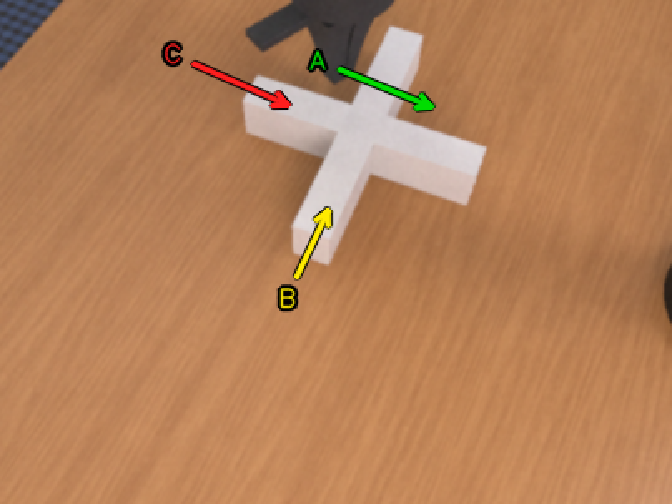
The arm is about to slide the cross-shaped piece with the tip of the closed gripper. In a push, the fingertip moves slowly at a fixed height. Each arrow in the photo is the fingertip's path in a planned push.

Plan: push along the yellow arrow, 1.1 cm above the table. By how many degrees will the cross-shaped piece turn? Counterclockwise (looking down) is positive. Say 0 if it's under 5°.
0
